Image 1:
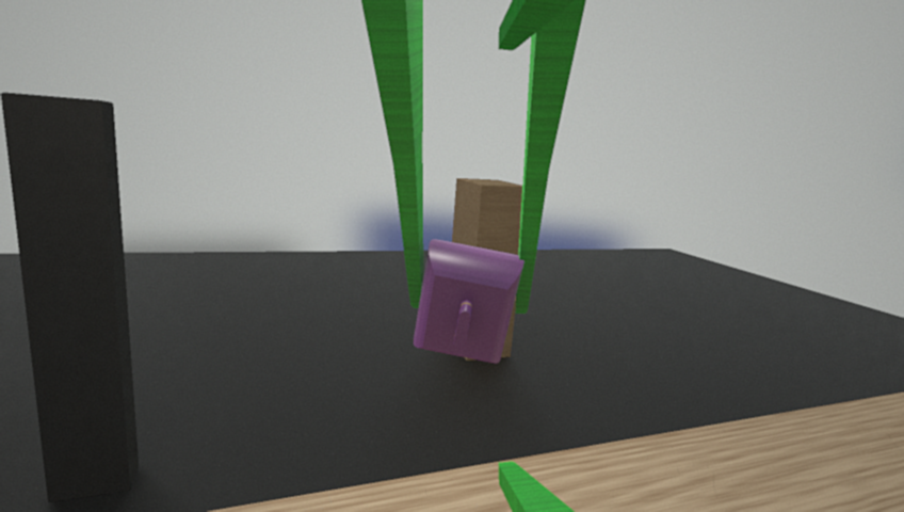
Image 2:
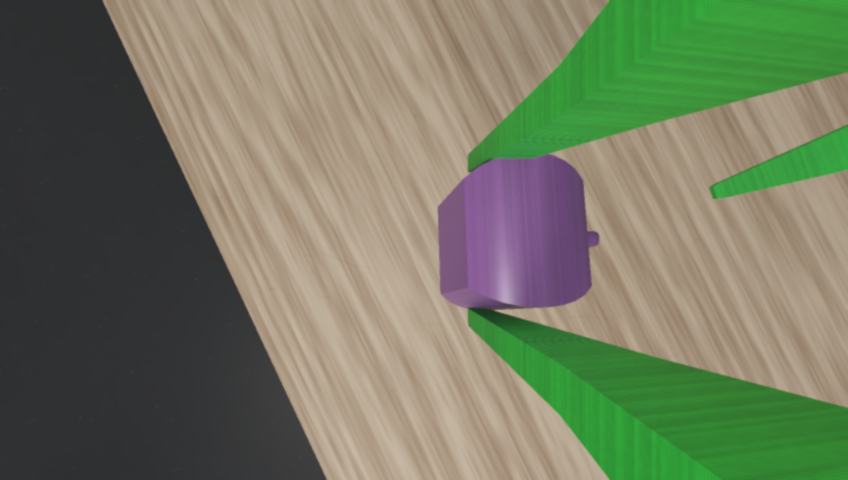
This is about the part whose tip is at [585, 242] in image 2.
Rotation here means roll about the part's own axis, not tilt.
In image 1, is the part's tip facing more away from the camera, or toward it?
toward
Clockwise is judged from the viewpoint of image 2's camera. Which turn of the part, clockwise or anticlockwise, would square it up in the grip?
clockwise
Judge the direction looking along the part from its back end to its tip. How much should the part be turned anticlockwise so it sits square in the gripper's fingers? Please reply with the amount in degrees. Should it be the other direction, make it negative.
-9
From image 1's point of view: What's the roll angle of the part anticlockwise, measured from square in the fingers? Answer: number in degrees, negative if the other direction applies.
-9
